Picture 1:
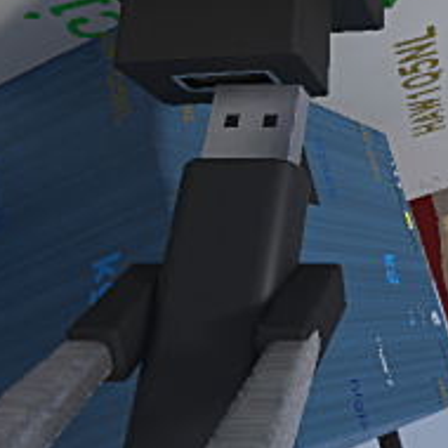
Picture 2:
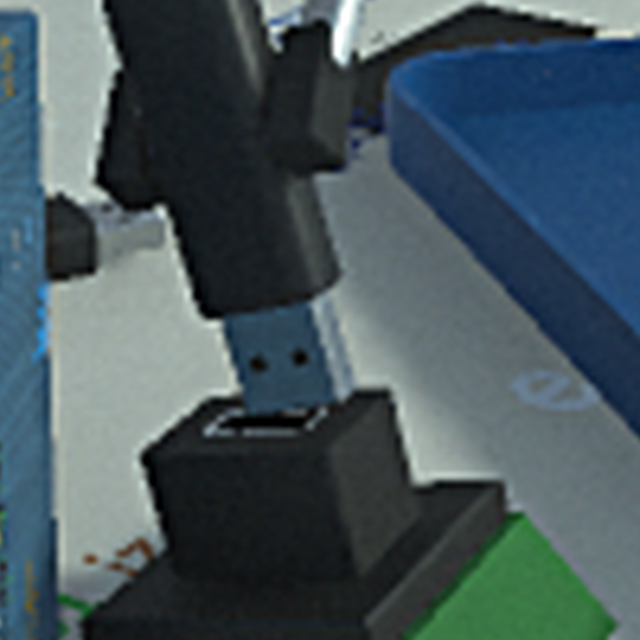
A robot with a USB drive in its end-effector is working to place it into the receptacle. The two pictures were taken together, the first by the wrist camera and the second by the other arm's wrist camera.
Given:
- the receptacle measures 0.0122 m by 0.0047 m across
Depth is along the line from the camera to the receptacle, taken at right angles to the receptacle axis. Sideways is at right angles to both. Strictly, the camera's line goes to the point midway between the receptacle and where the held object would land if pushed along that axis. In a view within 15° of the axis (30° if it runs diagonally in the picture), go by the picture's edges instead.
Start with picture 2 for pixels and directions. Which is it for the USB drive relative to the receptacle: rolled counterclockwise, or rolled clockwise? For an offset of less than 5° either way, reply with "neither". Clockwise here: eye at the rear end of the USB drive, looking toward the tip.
neither
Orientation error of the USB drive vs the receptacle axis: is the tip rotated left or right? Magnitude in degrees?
1.9° right
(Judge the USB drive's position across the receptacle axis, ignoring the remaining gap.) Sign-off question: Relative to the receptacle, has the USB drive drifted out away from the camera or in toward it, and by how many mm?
In toward the camera, 3 mm
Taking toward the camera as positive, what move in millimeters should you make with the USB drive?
-3 mm
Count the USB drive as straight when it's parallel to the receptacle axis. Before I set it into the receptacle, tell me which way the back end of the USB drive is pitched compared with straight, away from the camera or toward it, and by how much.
Away from the camera by 5.6°
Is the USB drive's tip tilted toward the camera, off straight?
Yes.
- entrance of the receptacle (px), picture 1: (228, 80)
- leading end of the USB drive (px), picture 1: (263, 89)
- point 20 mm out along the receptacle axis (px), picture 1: (216, 218)
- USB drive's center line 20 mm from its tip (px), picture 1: (239, 226)
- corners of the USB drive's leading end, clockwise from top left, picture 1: (215, 83), (300, 83), (310, 96), (228, 96)
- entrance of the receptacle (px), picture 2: (264, 421)
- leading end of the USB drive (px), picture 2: (302, 403)
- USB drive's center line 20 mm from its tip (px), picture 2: (250, 230)
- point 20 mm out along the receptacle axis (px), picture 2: (219, 252)
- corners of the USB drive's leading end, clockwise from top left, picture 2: (247, 417), (265, 403), (358, 389), (341, 403)
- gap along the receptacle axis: 0.002 m
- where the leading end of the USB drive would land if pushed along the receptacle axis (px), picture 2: (306, 418)
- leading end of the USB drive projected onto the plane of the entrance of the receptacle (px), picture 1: (264, 78)
